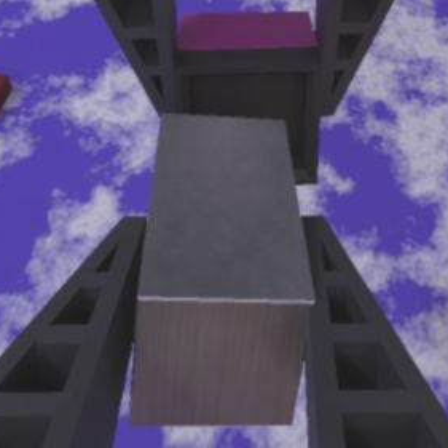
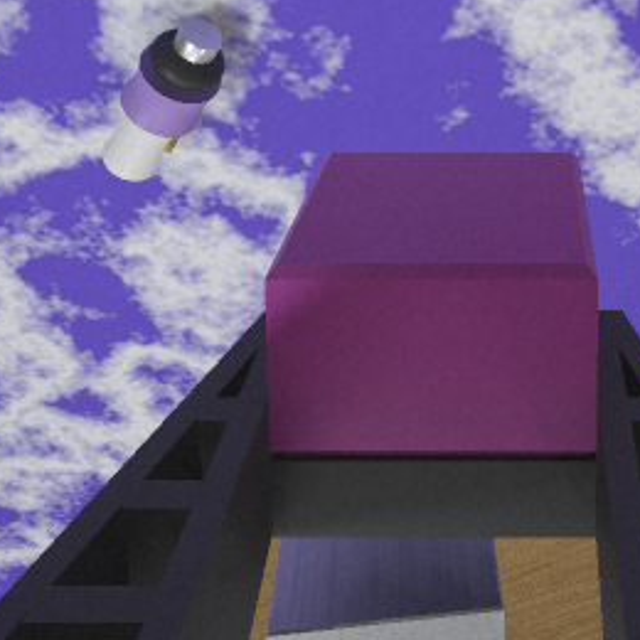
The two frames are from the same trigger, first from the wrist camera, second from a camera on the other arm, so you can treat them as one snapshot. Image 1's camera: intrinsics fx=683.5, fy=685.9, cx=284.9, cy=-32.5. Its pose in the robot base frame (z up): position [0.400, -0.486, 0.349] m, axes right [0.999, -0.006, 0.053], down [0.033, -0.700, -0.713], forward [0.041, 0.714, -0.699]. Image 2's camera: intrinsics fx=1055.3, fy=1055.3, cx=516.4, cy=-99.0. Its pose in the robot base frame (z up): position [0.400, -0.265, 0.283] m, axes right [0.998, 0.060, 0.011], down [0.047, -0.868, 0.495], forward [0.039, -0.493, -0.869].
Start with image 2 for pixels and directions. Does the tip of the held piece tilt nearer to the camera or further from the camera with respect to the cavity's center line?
Further

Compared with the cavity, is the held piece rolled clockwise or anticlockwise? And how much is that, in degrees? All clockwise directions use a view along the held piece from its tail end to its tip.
Clockwise, 6.8 degrees

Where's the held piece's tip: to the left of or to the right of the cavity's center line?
Left

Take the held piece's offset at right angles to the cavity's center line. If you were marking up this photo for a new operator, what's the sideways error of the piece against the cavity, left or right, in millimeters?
Left, 7.6 mm

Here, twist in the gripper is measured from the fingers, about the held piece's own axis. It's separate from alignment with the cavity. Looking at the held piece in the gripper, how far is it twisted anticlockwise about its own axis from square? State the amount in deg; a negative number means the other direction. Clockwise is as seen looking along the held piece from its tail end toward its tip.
-6.8
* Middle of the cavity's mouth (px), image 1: (249, 129)
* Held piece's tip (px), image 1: (217, 167)
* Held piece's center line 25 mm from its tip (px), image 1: (218, 246)
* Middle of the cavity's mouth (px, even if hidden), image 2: (445, 436)
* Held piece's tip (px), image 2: (386, 539)
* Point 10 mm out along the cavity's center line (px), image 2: (445, 508)
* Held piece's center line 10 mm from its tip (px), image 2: (389, 610)
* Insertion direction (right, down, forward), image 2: [0.00, -0.99, -0.12]
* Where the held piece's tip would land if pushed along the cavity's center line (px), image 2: (385, 436)
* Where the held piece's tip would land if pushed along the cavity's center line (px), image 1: (218, 130)

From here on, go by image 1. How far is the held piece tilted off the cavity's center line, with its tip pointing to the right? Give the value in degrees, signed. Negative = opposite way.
-1.2

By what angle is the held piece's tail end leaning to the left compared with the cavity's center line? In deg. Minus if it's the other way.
-1.2
